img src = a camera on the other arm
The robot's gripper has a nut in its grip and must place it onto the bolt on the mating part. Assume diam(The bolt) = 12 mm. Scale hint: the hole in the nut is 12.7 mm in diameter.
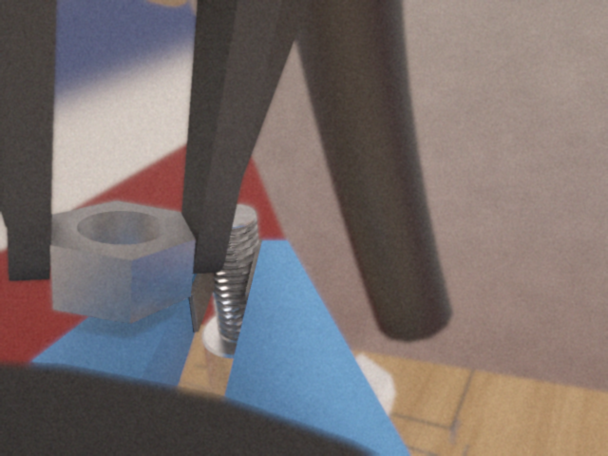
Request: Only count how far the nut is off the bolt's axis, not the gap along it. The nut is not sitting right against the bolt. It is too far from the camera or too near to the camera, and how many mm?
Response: Too near to the camera, by 24.8 mm.
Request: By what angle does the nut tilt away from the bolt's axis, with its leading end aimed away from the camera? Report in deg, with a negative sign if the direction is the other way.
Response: -1.7
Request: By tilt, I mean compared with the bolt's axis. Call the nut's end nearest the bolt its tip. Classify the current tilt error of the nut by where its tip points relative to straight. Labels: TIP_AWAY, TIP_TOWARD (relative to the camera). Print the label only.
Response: TIP_TOWARD
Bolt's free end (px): x=230, y=214
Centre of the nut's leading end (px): x=122, y=285
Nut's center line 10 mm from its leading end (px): x=123, y=227
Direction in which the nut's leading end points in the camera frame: [-0.15, 0.92, 0.35]
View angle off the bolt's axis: 65.1°
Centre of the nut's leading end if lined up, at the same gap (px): x=229, y=205
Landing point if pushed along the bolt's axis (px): x=124, y=295
